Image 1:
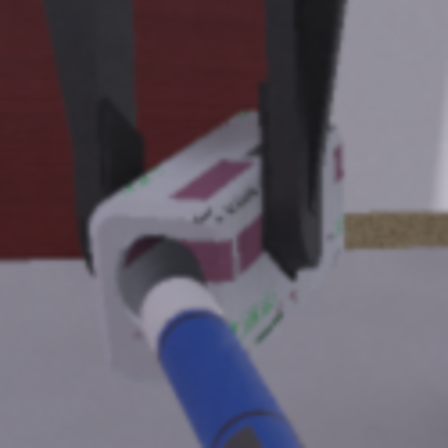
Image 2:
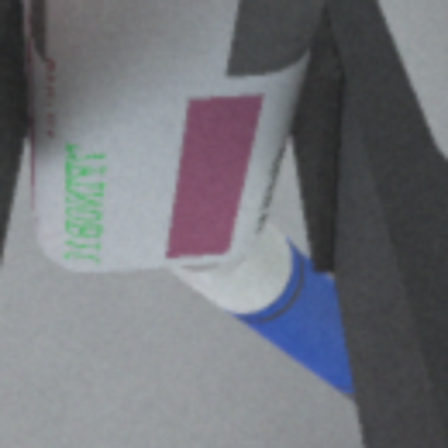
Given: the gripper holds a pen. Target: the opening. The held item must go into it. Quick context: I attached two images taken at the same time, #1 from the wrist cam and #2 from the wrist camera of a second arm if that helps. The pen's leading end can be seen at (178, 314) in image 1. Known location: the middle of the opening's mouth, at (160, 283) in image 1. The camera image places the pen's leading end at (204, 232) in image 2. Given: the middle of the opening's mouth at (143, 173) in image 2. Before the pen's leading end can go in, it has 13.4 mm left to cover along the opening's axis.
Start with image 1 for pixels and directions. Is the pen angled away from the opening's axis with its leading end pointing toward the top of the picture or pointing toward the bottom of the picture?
Up

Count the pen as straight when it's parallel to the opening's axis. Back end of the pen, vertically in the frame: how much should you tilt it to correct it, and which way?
3°, up

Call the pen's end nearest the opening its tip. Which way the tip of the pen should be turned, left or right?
It should be turned to the right.

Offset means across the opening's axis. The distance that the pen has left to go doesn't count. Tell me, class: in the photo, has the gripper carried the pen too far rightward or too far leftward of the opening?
It has carried it too far rightward.

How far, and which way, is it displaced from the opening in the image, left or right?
7.3 mm right
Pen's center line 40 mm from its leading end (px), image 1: (242, 430)
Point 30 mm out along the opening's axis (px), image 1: (85, 347)
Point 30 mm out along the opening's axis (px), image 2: (129, 304)
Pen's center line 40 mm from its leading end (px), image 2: (329, 333)
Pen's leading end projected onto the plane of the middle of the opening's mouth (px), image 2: (216, 168)
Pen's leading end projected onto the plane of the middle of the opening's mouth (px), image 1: (207, 287)

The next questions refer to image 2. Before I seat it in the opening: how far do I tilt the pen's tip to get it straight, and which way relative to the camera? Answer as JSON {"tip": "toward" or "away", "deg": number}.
{"tip": "away", "deg": 11}

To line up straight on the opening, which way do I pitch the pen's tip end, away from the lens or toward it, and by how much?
Away from the lens, 11°
